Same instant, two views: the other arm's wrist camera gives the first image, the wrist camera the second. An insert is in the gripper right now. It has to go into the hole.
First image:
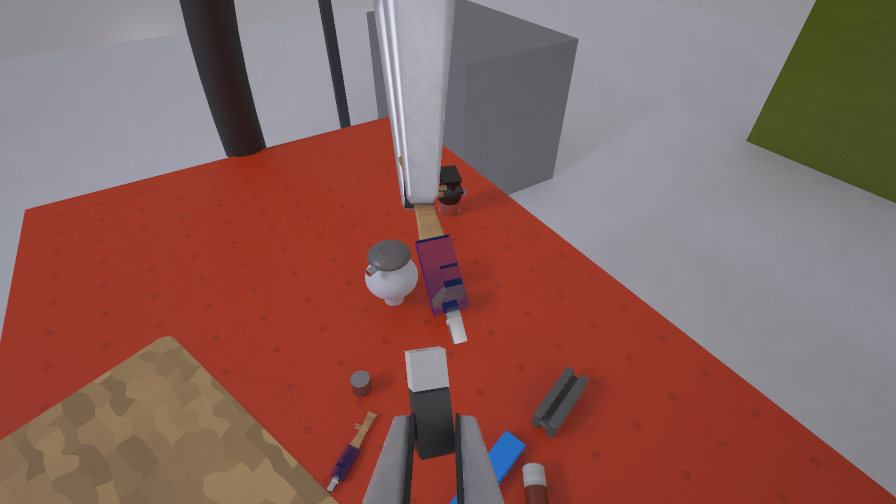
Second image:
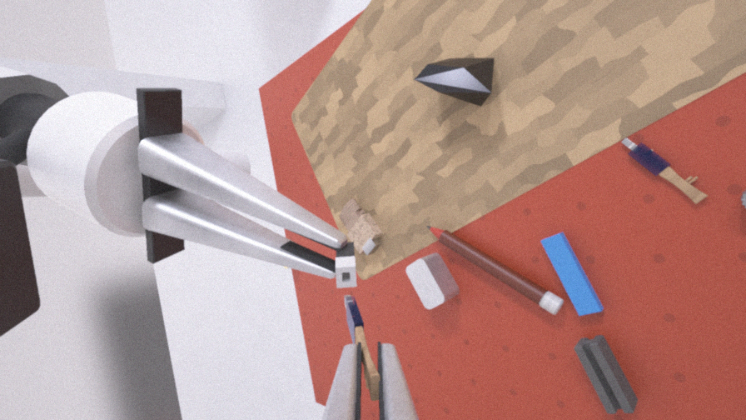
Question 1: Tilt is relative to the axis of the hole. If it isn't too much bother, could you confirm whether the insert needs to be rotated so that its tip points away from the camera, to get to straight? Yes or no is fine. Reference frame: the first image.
Yes
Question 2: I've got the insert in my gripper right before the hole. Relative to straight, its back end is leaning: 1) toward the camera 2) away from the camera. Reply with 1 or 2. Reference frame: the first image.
2
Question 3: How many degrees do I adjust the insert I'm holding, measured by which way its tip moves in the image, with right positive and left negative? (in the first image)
-8°
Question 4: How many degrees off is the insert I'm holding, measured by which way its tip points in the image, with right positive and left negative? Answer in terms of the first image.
8°
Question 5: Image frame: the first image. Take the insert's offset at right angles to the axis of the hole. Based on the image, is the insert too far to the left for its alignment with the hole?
No
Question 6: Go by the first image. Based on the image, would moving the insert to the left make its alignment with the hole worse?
No
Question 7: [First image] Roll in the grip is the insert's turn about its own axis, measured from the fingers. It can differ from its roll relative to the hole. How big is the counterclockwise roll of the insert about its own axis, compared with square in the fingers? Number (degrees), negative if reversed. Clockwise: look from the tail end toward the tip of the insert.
1
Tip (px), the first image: [460, 342]
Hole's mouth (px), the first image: [424, 349]
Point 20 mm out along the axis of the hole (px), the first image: [416, 274]
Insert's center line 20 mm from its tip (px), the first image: [441, 272]
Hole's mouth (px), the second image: [346, 277]
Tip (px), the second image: [347, 299]
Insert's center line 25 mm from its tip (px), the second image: [357, 329]
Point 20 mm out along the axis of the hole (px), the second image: [346, 304]
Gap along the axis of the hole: 0.5 mm
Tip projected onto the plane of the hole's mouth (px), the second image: [347, 298]
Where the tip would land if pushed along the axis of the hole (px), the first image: [460, 344]
